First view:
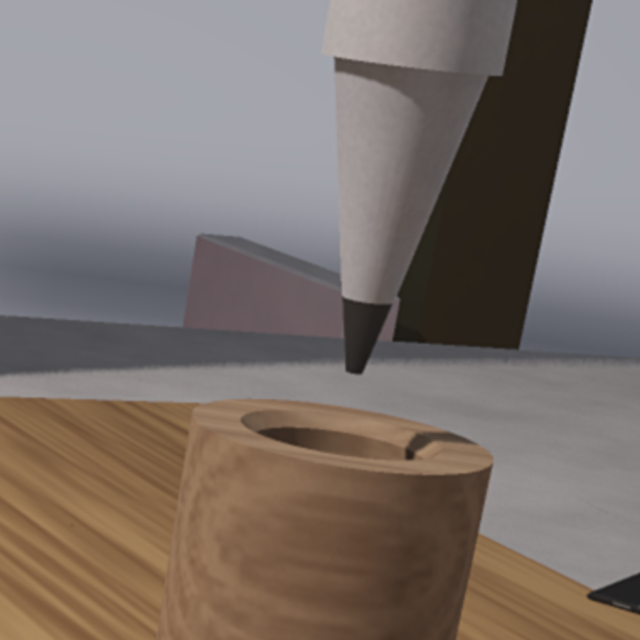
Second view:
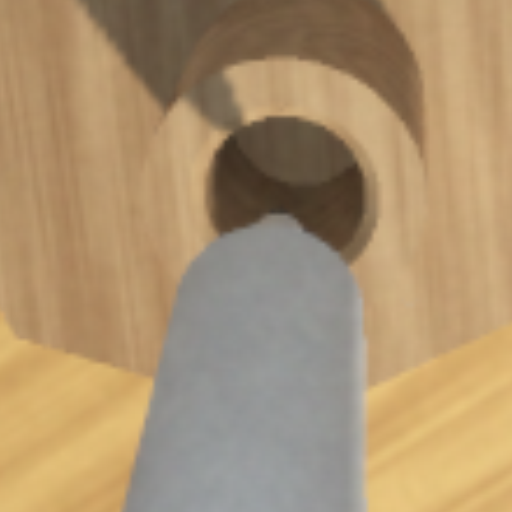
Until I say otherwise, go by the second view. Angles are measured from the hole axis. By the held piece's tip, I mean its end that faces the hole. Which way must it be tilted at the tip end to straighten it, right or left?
right
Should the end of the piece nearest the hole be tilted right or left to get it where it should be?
right
